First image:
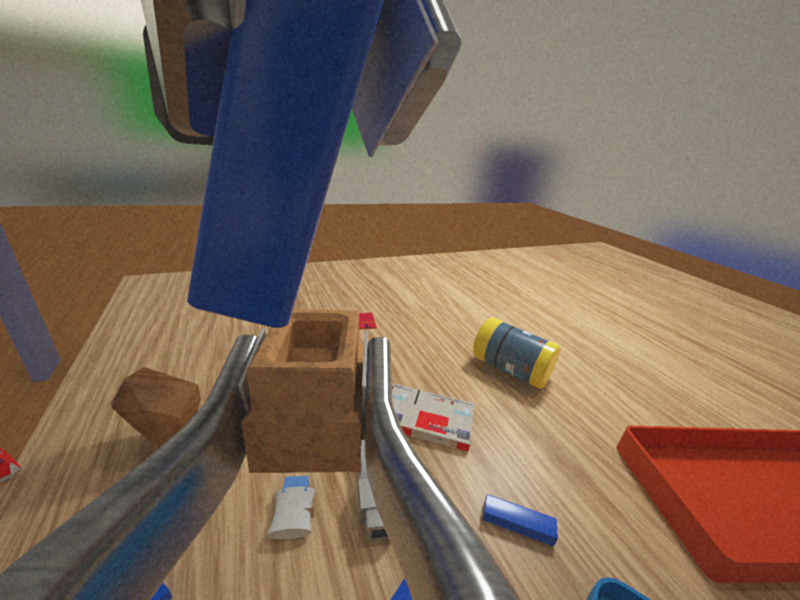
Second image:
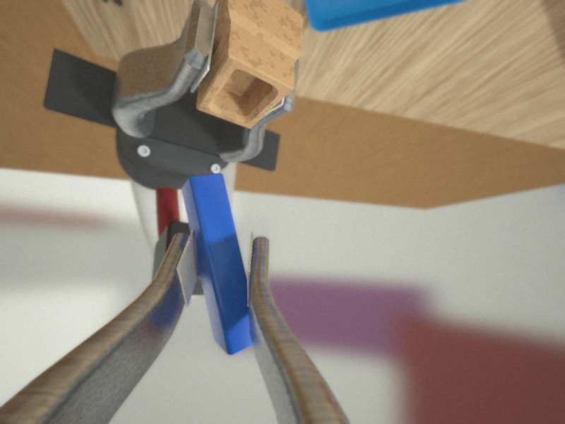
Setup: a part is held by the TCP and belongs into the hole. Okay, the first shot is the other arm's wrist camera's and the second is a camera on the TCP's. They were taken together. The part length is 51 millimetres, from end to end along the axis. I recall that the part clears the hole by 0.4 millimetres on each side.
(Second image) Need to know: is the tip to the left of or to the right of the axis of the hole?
left

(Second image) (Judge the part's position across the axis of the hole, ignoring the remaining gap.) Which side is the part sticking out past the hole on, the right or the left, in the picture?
left

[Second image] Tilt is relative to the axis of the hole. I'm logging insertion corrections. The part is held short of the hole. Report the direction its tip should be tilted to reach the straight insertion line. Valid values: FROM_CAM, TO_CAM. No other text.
FROM_CAM

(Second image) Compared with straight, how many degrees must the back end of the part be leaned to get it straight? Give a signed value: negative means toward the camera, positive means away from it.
-5°

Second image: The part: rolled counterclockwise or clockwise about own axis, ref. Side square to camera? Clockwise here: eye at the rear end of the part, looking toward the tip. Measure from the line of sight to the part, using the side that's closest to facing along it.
clockwise

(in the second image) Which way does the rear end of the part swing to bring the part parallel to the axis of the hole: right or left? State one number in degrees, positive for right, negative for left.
-17

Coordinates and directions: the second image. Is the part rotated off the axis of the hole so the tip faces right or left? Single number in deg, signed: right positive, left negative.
-17

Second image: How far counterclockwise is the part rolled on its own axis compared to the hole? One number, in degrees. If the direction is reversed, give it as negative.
5

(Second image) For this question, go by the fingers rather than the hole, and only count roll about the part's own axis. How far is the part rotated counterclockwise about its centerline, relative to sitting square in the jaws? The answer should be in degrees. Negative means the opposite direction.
-26

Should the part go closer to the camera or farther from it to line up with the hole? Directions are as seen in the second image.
Closer
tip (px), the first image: [253, 289]
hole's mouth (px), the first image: [311, 334]
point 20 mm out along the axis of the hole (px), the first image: [307, 234]
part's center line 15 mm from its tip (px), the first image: [283, 167]
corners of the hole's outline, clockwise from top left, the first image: [292, 314], [343, 315], [335, 358], [272, 357]
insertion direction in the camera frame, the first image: [-0.06, 0.91, 0.40]
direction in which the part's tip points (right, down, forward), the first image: [-0.36, 0.87, 0.35]
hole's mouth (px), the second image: [241, 100]
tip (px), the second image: [201, 181]
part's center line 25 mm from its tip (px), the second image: [218, 258]
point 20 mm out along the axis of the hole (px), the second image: [236, 169]
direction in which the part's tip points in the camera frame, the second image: [-0.23, -0.97, 0.05]
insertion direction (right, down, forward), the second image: [0.02, -0.98, 0.22]
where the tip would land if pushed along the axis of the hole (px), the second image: [206, 130]
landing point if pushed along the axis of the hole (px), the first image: [267, 405]
